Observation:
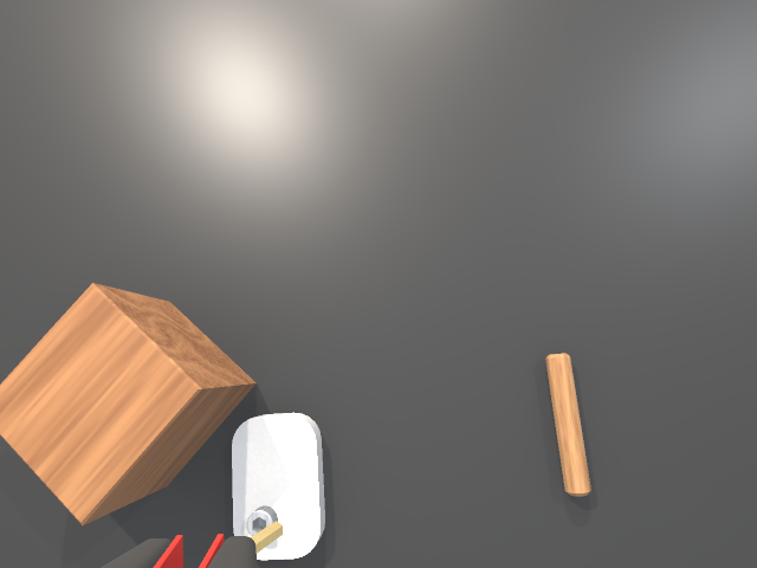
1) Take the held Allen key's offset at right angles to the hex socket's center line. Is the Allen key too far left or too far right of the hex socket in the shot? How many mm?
Right, 8.8 mm
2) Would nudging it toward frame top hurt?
Yes
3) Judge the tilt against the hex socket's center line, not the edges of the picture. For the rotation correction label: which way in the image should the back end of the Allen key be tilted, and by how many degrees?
Right, 7°
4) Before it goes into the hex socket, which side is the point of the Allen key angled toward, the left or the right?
It's angled toward the right.
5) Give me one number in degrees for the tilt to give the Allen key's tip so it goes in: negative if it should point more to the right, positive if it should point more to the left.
+7°
